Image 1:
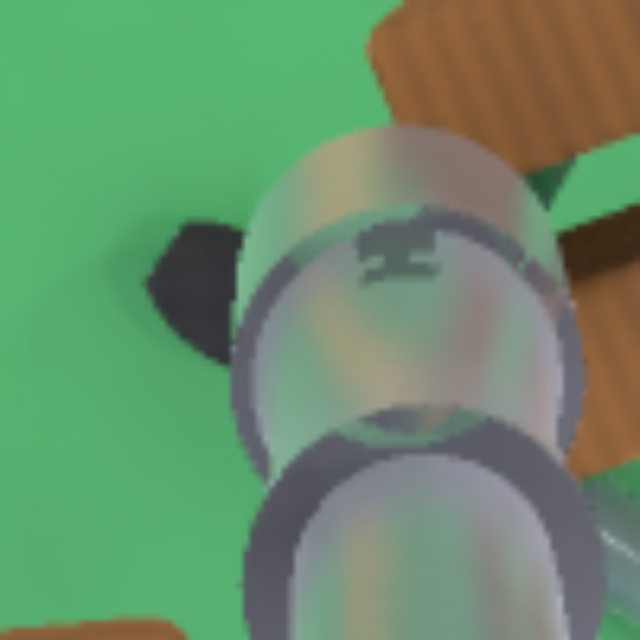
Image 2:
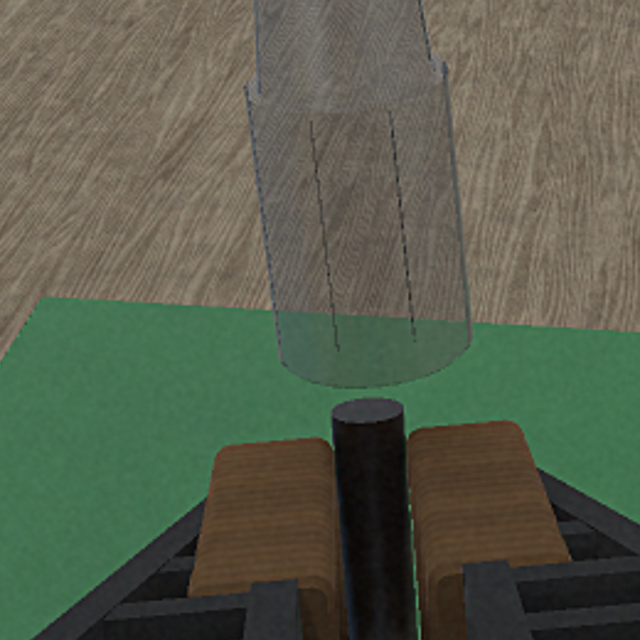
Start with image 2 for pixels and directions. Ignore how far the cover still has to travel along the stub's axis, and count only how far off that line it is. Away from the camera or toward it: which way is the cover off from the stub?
away

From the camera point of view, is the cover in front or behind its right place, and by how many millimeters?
Behind, 1.2 mm

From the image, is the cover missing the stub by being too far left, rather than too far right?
No

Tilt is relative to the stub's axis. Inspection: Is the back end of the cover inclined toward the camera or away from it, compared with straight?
The back end is inclined 8° toward the camera.

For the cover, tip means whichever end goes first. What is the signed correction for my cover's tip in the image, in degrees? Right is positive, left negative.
-2°

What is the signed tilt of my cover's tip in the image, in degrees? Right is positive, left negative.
2°
